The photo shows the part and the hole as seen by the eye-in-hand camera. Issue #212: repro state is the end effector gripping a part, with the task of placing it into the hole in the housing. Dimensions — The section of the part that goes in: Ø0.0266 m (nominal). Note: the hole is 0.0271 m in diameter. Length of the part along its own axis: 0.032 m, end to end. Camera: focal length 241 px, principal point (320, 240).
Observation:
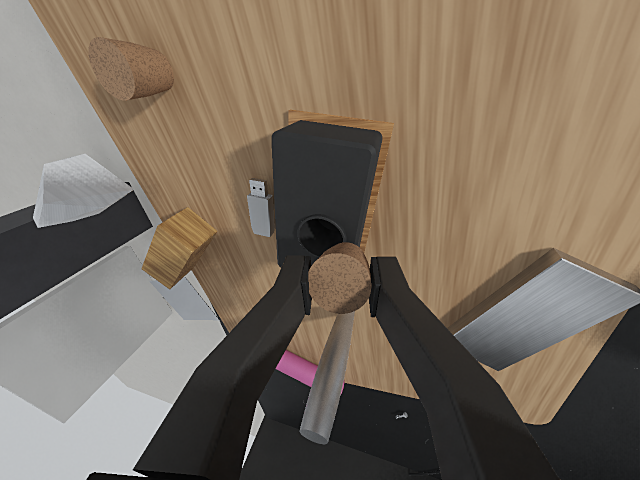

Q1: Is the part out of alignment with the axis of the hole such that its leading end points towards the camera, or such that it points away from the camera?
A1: Away
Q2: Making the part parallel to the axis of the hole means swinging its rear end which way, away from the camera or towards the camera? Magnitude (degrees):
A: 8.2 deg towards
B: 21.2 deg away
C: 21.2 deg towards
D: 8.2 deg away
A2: B
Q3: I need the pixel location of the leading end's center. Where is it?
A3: (346, 261)
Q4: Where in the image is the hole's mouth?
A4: (320, 238)
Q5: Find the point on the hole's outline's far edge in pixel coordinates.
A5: (314, 254)
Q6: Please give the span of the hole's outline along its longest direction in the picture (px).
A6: 46
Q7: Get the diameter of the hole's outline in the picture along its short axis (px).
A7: 36
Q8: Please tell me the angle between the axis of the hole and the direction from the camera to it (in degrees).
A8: 38.5
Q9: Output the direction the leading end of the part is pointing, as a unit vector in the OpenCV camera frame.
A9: [0.21, -0.23, 0.95]
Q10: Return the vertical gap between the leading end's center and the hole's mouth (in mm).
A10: 8.8
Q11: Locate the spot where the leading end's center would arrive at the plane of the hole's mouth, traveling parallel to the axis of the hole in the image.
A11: (349, 252)
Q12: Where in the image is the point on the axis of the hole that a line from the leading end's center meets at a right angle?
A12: (316, 247)
